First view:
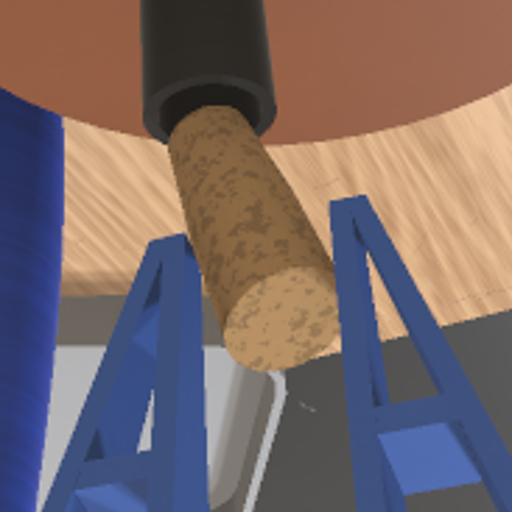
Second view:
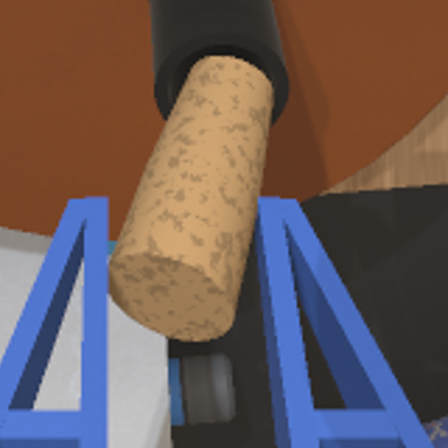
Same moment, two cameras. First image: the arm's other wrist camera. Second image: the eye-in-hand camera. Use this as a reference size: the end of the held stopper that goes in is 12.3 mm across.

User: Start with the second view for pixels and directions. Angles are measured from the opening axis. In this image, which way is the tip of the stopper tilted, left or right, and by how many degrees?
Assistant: Right, 19.5 degrees
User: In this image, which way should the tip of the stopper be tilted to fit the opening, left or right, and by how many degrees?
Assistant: Left, 19.5 degrees
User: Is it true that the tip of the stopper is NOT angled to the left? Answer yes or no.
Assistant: yes
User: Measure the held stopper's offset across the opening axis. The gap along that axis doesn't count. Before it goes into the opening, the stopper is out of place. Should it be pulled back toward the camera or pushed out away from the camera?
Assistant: Pushed out
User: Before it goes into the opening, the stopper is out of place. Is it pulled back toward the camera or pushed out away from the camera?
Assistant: Pulled back
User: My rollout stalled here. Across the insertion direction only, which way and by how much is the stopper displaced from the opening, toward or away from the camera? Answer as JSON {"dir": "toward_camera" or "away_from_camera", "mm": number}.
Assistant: {"dir": "toward_camera", "mm": 1.8}
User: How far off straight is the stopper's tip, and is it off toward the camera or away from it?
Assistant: 10.0°, toward the camera
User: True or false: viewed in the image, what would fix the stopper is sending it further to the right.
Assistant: False
